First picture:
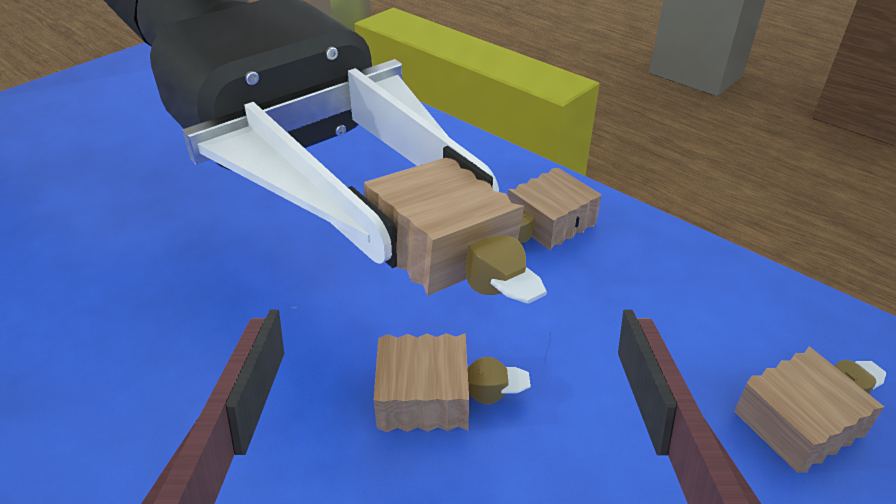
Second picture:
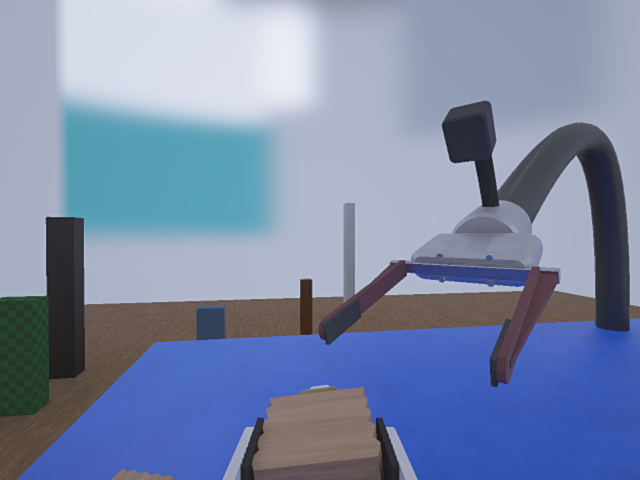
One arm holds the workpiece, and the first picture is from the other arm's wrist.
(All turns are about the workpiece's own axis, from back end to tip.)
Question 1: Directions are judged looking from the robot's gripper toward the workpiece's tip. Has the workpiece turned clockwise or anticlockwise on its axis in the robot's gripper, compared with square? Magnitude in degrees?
7° anticlockwise

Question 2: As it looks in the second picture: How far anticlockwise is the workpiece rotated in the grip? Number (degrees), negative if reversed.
7

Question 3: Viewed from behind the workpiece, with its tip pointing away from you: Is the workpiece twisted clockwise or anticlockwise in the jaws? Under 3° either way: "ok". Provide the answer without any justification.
anticlockwise

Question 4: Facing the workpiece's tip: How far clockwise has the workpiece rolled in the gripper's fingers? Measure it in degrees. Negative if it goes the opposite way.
7
